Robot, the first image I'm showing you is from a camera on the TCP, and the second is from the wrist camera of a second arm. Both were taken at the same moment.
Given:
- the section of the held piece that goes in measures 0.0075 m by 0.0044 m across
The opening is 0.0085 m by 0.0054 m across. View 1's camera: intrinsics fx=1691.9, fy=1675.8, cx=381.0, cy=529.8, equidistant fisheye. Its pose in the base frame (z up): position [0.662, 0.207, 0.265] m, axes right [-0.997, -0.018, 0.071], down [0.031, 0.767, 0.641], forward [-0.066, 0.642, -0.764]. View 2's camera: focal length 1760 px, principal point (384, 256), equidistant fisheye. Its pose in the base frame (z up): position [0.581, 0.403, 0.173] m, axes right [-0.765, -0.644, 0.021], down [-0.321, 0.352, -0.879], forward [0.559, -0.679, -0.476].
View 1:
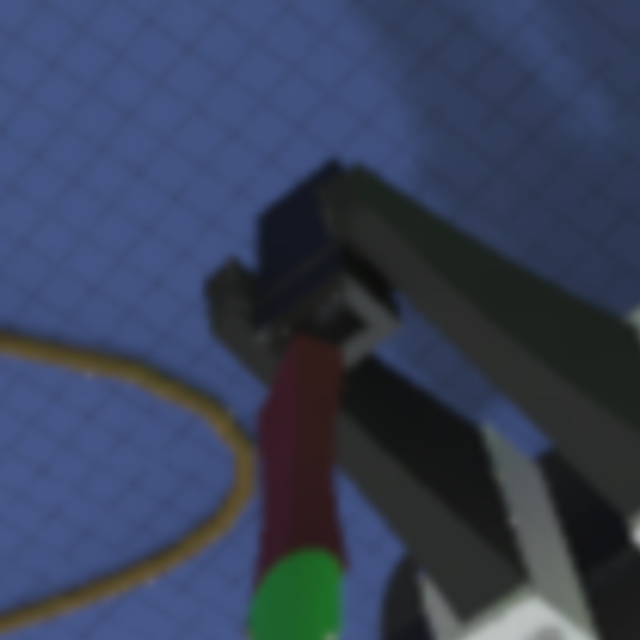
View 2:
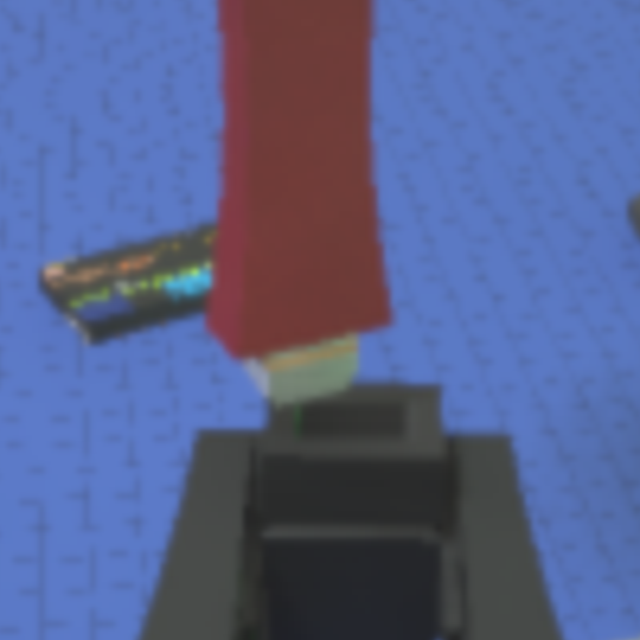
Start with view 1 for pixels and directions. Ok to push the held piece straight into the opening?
No. Roll the held piece 27.0 degrees clockwise, as seen from its rear end. Move the held piece 0.3 cm right and 0.2 cm toward the camera. Then slide it straight in.
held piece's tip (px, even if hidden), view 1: (300, 361)
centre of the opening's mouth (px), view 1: (327, 332)
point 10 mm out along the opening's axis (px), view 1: (330, 378)
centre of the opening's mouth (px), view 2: (353, 418)
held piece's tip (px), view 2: (300, 388)
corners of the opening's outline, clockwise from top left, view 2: (300, 398), (408, 400), (409, 437), (297, 436)
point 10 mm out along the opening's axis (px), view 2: (355, 305)
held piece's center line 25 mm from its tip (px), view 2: (296, 80)
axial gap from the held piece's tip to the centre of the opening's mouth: 0.2 cm
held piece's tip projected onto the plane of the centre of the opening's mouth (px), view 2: (300, 415)
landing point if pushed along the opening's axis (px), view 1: (299, 350)
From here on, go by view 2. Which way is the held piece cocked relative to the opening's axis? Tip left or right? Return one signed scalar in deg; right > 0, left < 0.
0.7
